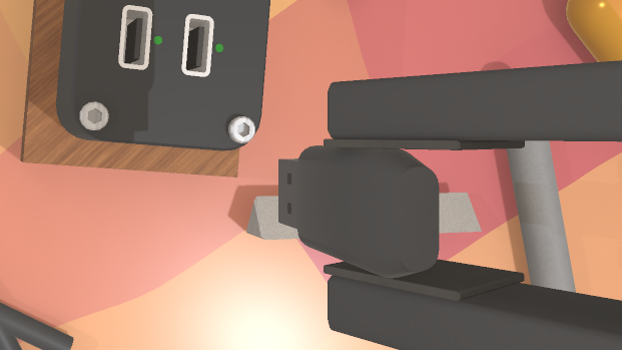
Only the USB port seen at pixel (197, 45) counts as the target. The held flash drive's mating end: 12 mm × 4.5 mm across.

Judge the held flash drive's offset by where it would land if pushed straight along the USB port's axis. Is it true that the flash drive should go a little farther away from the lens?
No
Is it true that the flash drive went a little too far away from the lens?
Yes
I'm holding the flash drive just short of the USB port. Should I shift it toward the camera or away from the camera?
I should shift it toward the camera.
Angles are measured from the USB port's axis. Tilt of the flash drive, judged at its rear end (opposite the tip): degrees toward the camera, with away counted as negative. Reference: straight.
4°
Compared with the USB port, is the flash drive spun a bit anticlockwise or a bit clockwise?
anticlockwise
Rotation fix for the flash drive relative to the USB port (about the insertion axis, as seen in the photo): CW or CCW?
CW
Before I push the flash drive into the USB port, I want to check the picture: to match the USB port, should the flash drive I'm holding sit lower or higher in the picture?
higher
